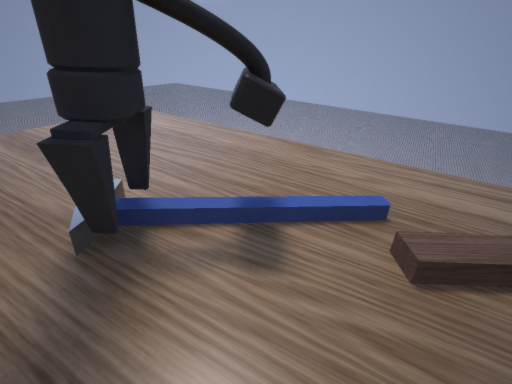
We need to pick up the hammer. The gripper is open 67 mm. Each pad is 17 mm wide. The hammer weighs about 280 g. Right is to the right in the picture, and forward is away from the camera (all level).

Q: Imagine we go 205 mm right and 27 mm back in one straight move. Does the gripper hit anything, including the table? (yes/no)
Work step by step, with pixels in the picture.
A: Path of the gripper's tip: (124, 207) to (376, 238)
Height above the table: 12 mm to 12 mm
After 91 mm, a finger hits the hammer at (242, 196).
Answer: yes
